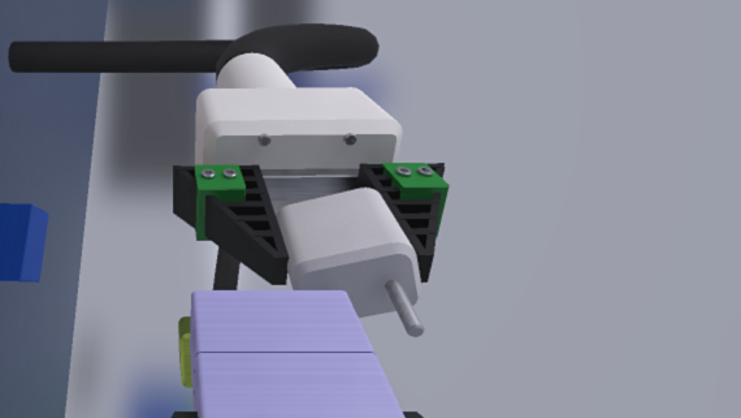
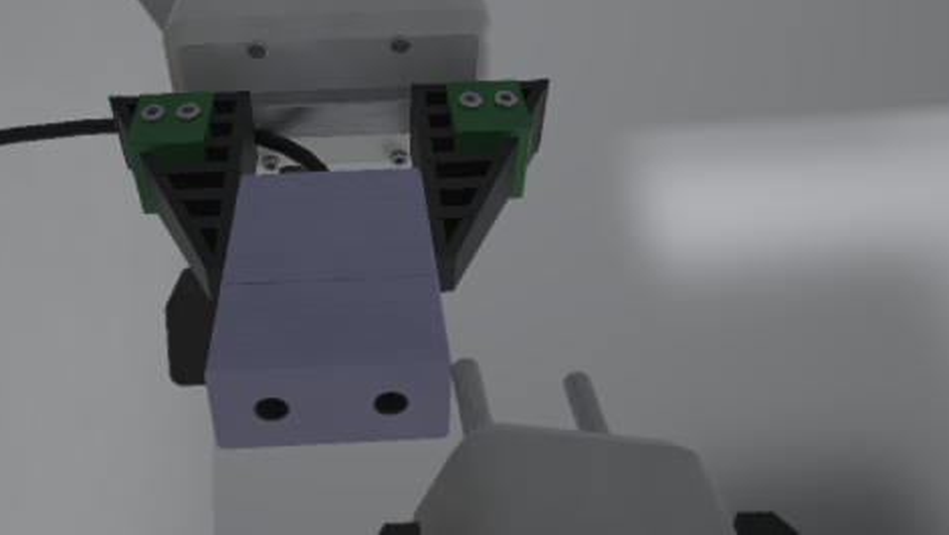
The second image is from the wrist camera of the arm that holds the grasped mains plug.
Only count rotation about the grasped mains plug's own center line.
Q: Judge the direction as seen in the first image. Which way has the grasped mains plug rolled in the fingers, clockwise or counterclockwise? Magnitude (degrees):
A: counterclockwise, 19 degrees
